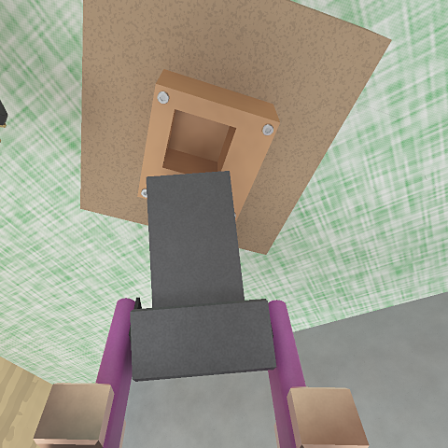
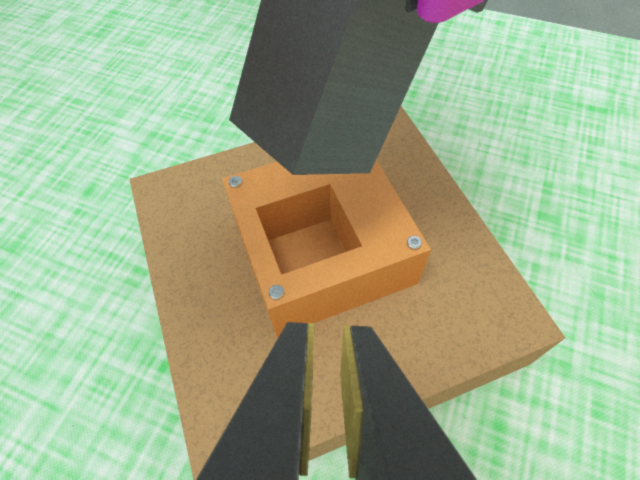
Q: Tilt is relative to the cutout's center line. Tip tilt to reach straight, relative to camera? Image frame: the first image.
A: 33° away from the camera.

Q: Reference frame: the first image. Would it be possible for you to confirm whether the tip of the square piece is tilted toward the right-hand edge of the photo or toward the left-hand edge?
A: It is tilted toward the left-hand edge.

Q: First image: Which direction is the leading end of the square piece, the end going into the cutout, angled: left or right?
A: left

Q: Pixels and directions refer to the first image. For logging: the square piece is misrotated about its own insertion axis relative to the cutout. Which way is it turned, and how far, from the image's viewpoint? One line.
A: counterclockwise 15 degrees

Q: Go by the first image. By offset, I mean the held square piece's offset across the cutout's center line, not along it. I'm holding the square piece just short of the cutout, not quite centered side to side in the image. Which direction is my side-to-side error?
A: Leftward.
